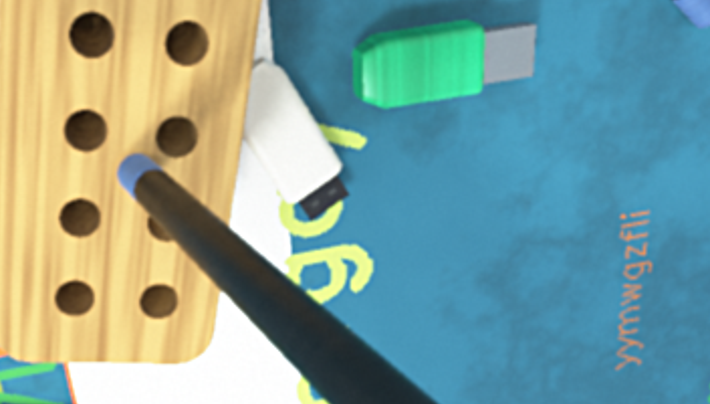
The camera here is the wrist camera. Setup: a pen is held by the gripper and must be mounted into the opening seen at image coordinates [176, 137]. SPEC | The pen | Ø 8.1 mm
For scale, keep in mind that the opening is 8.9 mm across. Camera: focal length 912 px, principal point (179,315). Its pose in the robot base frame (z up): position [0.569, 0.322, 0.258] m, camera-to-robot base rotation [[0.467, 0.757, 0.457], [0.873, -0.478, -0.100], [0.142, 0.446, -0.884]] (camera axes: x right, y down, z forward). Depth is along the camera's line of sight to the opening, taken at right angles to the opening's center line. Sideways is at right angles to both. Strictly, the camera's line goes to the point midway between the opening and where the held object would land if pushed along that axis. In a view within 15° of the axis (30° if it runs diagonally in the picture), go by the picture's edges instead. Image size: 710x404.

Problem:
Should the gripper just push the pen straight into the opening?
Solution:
No. Swing the pen's tail end 9 deg to the left, pivoting on its leading end. Move the pen 10.6 mm to the right and 3.1 mm nearer to the camera. Then push it straight in.

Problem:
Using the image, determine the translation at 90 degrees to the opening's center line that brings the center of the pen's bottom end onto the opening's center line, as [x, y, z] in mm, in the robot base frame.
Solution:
[-1.8, 10.9, 0.0]

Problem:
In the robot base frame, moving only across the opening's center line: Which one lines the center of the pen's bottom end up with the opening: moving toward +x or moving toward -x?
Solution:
-x

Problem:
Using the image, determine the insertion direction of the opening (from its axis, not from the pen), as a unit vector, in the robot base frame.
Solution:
[0.00, 0.00, -1.00]
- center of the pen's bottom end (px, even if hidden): (135,171)
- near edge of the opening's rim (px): (169,117)
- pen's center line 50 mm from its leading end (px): (213,245)
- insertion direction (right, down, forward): [-0.14, -0.45, 0.88]
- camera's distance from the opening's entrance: 19.0 cm
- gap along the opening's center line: 0.6 mm
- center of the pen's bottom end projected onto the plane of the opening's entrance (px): (134,170)
